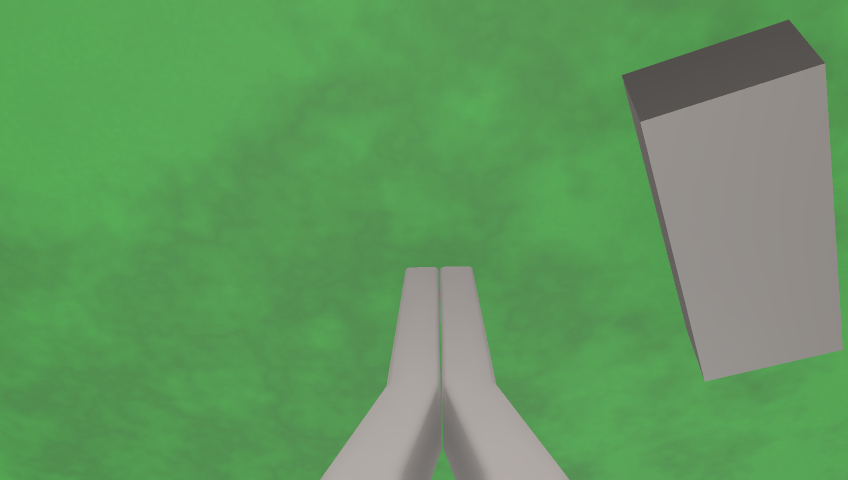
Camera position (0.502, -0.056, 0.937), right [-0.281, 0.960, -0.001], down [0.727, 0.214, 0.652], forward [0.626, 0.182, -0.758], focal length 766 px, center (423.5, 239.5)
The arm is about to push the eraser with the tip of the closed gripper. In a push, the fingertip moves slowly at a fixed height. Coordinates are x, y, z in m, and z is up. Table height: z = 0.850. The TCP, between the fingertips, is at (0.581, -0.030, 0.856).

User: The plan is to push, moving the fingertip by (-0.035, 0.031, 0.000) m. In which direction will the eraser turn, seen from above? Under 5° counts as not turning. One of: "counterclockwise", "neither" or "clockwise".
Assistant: clockwise
